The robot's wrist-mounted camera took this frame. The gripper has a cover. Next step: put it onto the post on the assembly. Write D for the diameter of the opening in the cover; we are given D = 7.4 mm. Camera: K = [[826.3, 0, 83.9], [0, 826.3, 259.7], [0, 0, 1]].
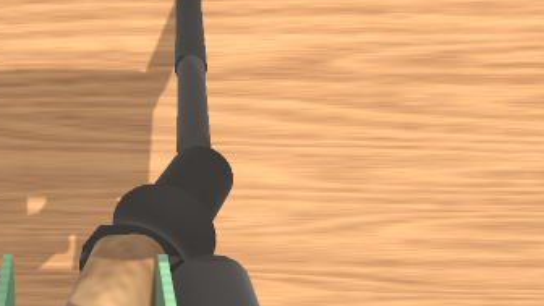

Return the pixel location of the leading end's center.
(201, 175)
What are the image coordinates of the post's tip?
(193, 148)
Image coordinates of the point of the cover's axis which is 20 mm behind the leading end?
(167, 225)
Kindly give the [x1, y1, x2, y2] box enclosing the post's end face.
[176, 132, 211, 164]
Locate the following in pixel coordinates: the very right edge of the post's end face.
(211, 147)
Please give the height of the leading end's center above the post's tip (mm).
14.5
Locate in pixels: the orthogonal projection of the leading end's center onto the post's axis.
(194, 178)
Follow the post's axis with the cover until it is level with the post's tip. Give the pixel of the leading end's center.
(199, 145)
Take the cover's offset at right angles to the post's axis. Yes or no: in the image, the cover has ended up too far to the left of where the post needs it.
No
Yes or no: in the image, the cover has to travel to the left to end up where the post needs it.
Yes
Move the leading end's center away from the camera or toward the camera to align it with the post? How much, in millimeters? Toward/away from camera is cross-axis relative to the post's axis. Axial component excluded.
0.5 mm away
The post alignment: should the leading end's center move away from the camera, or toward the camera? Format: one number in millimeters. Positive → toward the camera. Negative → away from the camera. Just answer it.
-0.5
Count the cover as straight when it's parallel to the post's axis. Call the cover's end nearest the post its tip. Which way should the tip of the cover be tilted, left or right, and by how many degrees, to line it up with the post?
Left, 17.0 degrees
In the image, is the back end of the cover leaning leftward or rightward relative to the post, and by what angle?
Leftward, 17.0°
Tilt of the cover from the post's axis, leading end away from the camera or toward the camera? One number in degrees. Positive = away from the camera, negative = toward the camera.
-0.1
